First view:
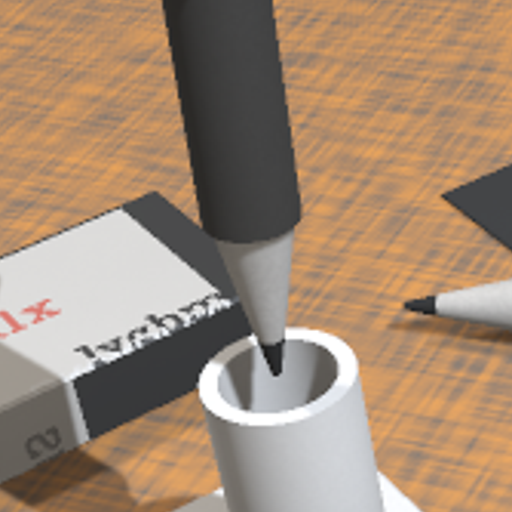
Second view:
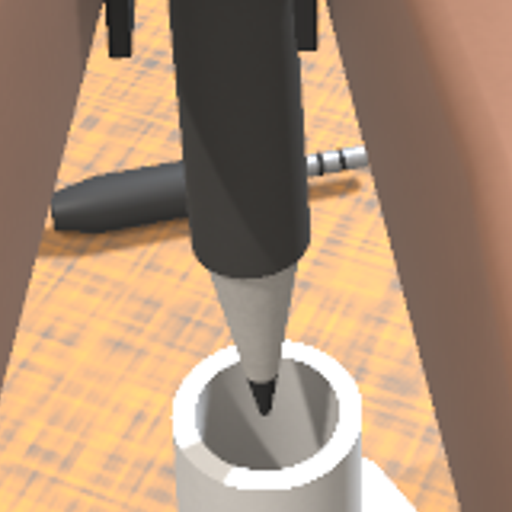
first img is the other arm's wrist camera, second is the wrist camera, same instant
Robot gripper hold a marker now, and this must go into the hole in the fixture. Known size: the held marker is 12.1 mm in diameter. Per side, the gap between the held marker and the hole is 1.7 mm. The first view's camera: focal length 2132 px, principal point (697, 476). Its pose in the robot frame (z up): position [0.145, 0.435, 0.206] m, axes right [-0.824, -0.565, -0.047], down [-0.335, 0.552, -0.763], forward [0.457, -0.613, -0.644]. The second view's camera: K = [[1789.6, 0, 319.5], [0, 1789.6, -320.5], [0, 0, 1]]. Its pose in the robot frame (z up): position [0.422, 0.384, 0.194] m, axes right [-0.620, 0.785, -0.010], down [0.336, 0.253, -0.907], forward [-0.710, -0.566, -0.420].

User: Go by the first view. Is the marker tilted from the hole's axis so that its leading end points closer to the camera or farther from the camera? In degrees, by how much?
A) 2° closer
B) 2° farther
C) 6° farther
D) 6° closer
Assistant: A
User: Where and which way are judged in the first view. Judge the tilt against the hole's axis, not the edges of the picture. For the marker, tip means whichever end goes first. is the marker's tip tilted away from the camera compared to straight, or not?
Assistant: no
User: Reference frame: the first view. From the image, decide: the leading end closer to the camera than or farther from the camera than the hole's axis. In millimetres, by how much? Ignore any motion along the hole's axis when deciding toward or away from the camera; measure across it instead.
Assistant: 0.2 mm farther
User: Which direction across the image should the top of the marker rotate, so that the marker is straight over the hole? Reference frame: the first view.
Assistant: Left
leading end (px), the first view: (276, 373)
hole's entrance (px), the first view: (278, 375)
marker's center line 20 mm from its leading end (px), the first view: (255, 237)
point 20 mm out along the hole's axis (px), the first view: (249, 243)
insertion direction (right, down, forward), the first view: [0.05, 0.76, 0.64]
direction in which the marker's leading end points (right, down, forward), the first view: [0.01, 0.79, 0.61]
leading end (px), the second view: (265, 411)
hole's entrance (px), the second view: (267, 411)
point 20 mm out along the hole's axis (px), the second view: (262, 265)
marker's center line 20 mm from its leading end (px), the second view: (253, 260)
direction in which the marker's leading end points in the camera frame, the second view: [0.05, 0.92, 0.38]
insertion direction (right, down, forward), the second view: [0.01, 0.91, 0.42]
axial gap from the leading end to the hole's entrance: 0.2 mm
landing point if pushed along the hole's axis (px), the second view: (265, 412)
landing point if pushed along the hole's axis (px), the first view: (276, 374)
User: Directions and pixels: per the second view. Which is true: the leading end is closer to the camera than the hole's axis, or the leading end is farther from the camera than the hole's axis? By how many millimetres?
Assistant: 0.2 mm closer
